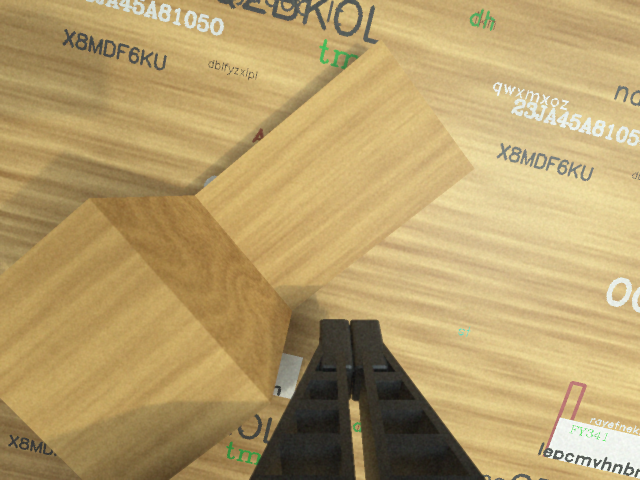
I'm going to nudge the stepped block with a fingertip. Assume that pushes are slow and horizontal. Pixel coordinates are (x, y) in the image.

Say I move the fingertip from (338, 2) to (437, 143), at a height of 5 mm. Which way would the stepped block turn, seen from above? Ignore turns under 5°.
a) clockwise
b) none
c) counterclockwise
a

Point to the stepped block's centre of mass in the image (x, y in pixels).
(219, 274)
